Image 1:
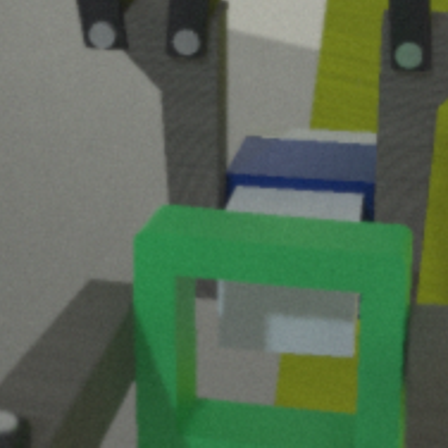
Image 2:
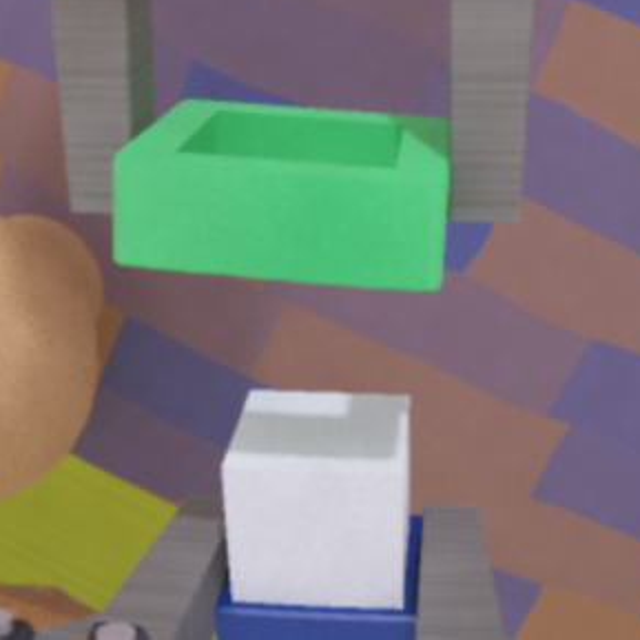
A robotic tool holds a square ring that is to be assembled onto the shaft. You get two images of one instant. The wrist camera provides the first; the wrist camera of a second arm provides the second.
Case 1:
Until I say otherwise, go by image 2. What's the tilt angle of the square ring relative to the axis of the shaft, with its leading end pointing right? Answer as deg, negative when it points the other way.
-4
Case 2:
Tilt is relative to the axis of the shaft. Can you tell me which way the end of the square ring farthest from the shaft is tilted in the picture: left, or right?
Right
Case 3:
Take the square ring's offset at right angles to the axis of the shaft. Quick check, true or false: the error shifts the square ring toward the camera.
True
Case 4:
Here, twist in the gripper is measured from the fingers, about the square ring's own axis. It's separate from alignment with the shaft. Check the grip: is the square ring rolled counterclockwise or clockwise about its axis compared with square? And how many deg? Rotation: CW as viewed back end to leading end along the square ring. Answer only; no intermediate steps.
0 deg
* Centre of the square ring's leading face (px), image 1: (280, 332)
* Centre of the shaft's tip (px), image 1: (286, 291)
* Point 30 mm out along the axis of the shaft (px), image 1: (266, 361)
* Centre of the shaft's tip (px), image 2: (321, 429)
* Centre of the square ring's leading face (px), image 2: (294, 232)
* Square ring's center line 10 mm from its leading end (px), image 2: (297, 156)
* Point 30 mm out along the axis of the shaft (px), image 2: (316, 227)
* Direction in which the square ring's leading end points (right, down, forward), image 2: [-0.07, 0.99, 0.13]
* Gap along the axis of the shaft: 31.1 mm
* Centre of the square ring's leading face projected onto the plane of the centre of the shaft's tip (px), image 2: (300, 448)
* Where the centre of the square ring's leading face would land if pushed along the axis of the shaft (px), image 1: (299, 261)
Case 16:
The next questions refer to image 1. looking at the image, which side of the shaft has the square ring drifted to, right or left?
right
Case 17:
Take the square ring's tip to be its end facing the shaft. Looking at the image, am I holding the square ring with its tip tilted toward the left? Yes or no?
No
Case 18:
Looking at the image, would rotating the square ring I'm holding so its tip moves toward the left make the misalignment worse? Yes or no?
No
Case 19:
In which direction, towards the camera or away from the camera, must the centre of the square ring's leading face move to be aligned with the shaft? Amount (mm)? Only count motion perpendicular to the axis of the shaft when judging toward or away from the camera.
6.0 mm away
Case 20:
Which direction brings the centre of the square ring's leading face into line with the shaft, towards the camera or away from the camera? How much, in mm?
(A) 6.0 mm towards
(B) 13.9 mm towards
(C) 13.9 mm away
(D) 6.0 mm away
D
